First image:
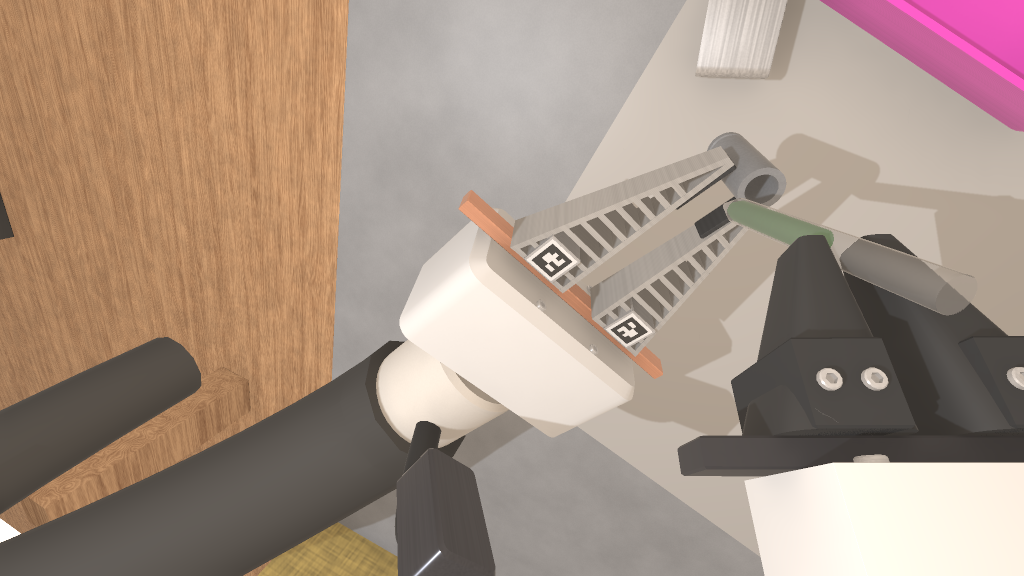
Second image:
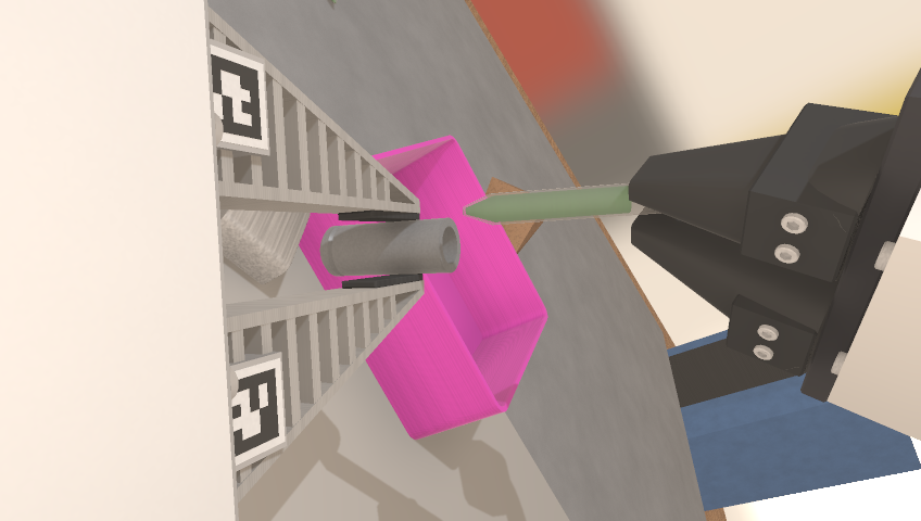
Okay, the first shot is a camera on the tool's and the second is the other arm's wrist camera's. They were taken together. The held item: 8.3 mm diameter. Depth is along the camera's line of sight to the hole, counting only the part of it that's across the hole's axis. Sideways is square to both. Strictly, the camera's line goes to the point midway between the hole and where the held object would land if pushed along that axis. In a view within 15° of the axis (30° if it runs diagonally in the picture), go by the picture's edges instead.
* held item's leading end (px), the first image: (725, 205)
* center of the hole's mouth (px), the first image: (761, 189)
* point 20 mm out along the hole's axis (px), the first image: (785, 215)
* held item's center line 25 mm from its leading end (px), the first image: (774, 224)
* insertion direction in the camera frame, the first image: [0.07, -0.59, 0.81]
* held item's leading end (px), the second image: (462, 211)
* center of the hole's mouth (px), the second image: (450, 245)
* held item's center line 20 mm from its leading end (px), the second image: (539, 205)
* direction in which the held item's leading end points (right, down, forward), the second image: [-0.99, 0.07, 0.08]
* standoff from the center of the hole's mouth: 9 mm
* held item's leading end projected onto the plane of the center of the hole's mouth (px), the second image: (431, 213)
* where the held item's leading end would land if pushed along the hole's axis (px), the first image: (717, 194)
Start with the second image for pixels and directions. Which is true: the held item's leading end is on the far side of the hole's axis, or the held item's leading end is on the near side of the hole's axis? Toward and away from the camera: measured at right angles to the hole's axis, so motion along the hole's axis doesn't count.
near side
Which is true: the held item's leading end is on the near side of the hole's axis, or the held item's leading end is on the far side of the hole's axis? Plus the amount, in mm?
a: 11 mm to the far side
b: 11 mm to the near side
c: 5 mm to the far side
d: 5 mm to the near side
b
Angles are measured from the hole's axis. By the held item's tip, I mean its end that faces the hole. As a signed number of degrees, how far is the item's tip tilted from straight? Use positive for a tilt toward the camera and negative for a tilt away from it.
+17.4°
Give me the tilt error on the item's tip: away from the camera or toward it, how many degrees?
Toward the camera, 17.4°
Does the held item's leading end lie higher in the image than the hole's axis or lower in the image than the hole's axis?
higher
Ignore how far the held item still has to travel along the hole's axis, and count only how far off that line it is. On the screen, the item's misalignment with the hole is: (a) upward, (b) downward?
(a) upward
